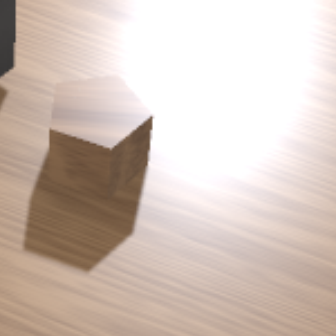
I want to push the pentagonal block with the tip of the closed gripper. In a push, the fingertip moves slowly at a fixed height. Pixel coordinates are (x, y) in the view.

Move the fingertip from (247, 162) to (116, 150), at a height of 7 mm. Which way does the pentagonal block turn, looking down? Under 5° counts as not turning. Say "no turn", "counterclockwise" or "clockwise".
no turn
